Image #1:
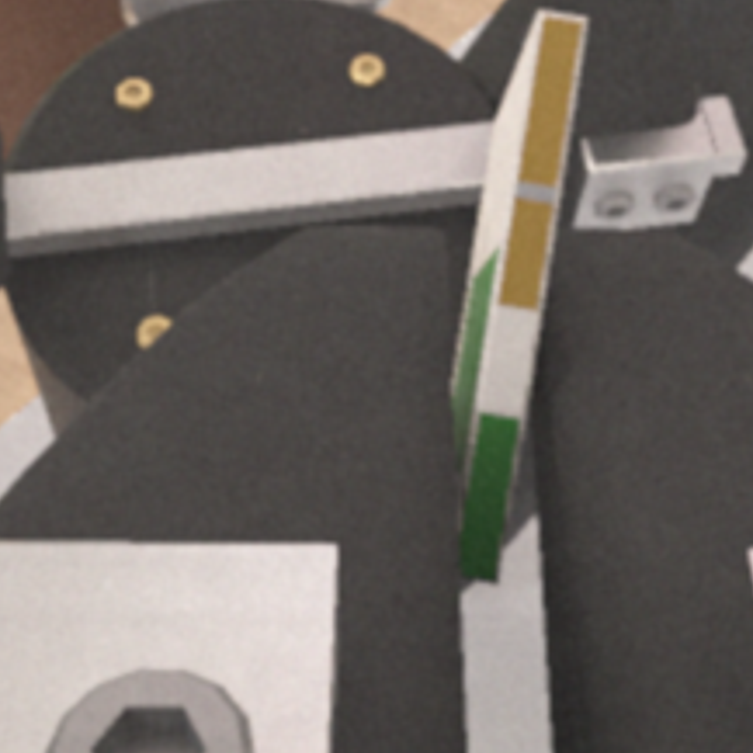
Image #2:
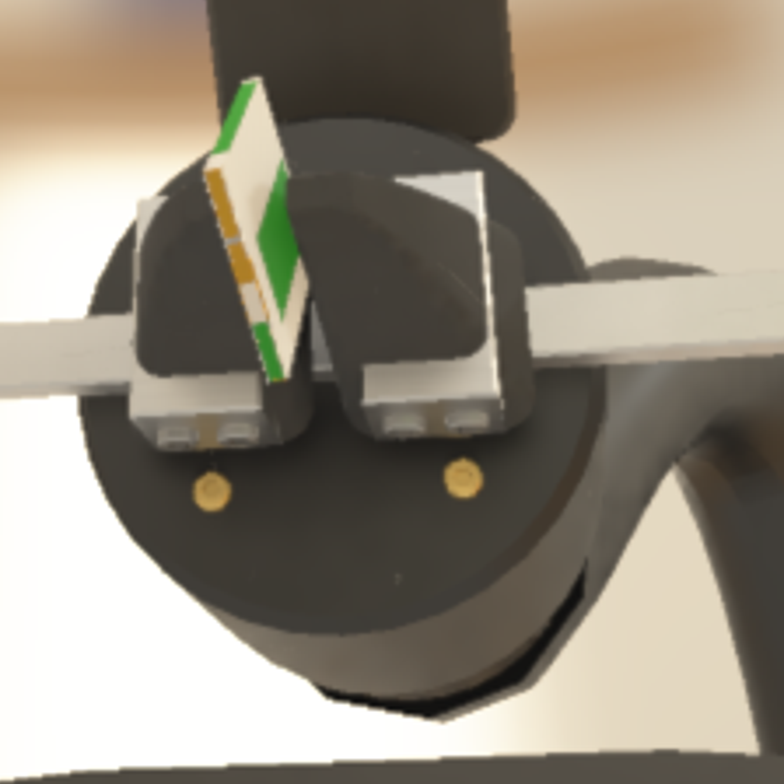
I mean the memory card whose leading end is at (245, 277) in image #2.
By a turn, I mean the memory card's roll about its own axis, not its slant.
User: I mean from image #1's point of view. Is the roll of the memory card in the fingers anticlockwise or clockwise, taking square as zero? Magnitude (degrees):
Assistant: 9 degrees clockwise
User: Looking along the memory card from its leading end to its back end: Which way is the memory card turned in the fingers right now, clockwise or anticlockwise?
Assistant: Anticlockwise
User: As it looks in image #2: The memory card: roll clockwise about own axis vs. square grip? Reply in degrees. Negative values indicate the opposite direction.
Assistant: -9
